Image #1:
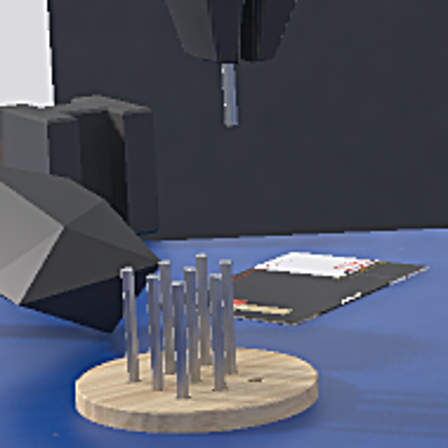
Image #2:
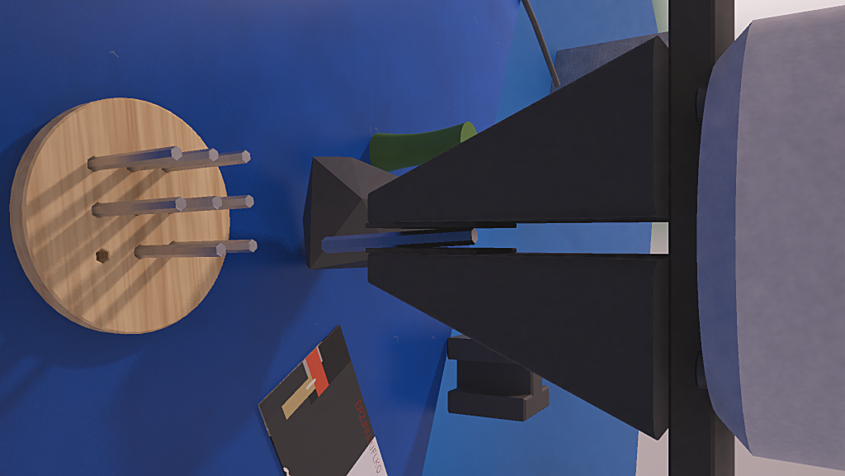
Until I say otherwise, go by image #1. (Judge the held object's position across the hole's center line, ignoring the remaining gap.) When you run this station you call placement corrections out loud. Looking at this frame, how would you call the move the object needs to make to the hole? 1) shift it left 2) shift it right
2
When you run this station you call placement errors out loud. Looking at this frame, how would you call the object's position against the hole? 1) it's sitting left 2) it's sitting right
1
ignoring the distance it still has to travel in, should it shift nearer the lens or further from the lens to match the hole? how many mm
nearer the lens, 3 mm
